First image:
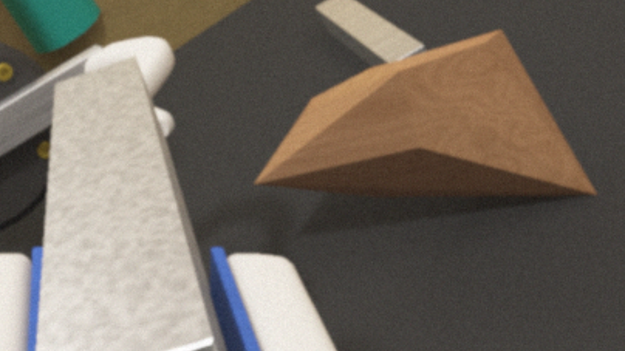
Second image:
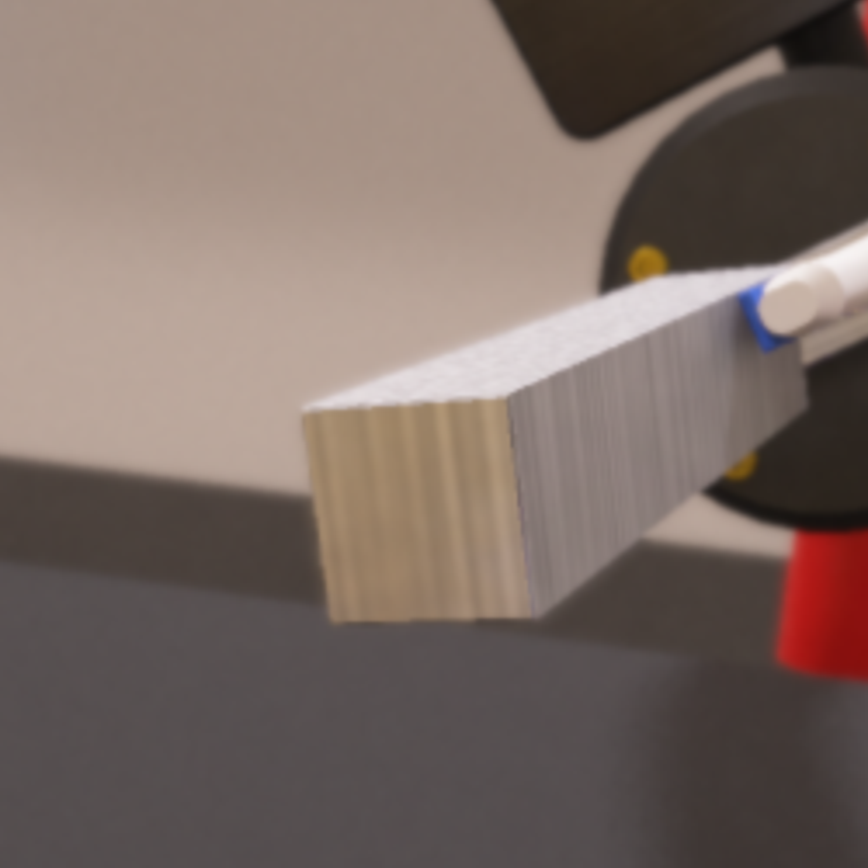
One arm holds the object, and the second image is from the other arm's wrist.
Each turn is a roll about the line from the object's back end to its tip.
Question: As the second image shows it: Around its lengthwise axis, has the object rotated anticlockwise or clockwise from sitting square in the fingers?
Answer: Clockwise
